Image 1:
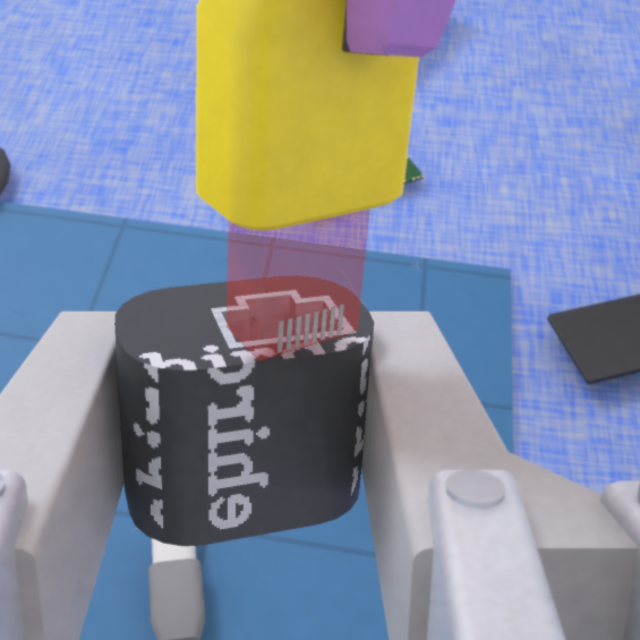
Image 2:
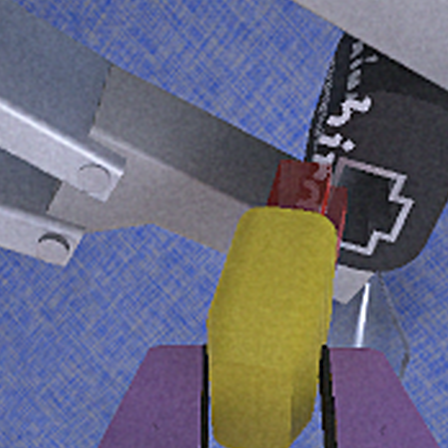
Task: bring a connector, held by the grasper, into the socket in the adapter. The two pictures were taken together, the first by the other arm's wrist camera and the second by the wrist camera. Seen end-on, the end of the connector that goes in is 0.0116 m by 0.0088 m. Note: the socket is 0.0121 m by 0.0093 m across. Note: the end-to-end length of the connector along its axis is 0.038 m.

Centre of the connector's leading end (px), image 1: [292, 331]
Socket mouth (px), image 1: [281, 320]
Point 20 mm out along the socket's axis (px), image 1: [288, 146]
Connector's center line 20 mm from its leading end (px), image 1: [303, 144]
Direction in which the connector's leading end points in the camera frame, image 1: [-0.04, 0.87, 0.48]
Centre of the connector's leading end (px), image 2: [304, 198]
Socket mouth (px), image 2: [356, 207]
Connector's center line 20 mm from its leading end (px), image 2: [279, 296]
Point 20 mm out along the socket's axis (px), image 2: [346, 306]
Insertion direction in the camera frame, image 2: [0.17, -0.66, 0.73]
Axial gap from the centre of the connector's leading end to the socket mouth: 3 mm
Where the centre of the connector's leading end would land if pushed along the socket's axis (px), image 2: [306, 185]
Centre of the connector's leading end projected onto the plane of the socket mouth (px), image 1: [291, 355]
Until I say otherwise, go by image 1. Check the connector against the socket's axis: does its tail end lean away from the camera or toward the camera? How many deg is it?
2 degrees toward
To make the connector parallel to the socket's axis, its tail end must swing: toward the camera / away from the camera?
Away
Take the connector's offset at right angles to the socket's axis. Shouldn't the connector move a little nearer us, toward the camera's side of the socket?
No
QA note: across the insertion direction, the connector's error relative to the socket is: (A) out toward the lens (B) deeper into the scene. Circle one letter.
A
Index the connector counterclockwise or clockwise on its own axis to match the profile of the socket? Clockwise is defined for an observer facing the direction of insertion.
Clockwise
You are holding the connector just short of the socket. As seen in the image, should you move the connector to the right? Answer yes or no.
No
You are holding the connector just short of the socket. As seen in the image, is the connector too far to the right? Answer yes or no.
Yes
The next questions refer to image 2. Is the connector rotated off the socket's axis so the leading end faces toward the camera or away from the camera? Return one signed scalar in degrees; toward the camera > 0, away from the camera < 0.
0
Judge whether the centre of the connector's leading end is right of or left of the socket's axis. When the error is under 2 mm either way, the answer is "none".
Left
